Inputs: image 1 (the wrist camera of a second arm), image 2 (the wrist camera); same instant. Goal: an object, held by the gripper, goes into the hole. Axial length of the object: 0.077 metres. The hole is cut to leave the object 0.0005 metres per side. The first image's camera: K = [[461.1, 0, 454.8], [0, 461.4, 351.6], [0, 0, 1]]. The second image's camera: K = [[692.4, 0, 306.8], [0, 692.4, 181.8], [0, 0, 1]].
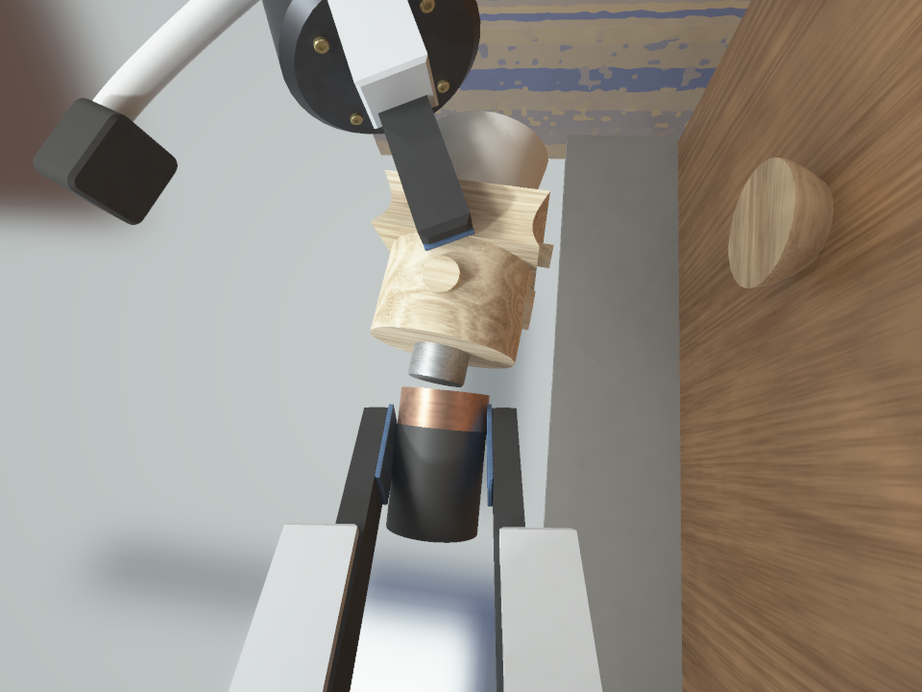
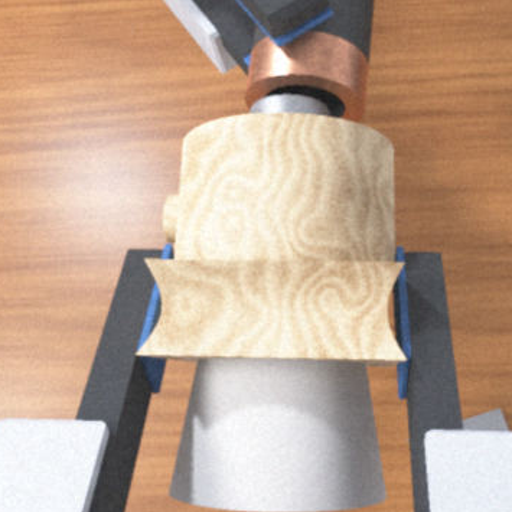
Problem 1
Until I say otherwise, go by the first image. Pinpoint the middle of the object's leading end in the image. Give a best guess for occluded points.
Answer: [435, 380]
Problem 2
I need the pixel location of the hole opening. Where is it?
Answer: [445, 391]
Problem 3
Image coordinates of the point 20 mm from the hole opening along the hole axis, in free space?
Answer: [452, 326]
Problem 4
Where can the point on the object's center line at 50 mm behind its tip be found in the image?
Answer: [470, 228]
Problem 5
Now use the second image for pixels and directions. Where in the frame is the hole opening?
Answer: [304, 105]
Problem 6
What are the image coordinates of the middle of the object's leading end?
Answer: [289, 109]
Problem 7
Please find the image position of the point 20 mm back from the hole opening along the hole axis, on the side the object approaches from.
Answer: [294, 189]
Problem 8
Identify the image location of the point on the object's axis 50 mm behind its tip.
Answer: [282, 346]
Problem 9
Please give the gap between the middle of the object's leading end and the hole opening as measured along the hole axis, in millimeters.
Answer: 3 mm
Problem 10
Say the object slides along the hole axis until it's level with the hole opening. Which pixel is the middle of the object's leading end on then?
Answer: [291, 98]
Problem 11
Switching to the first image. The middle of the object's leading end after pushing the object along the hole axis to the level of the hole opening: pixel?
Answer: [434, 390]
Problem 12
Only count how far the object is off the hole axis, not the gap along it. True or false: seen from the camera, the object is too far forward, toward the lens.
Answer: True
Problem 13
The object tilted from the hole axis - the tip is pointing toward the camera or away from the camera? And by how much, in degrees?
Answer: Toward, 3 degrees
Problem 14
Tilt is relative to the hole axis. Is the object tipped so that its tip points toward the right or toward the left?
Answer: Its tip points toward the left.
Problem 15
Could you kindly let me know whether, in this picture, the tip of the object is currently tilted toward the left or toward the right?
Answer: The tip is tilted toward the left.
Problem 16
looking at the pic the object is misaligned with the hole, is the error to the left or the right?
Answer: to the left
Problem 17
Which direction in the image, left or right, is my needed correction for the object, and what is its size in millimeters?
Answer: Right, 3 mm
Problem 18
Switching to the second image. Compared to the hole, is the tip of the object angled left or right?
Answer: Left.
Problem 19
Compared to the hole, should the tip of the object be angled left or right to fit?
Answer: Right.
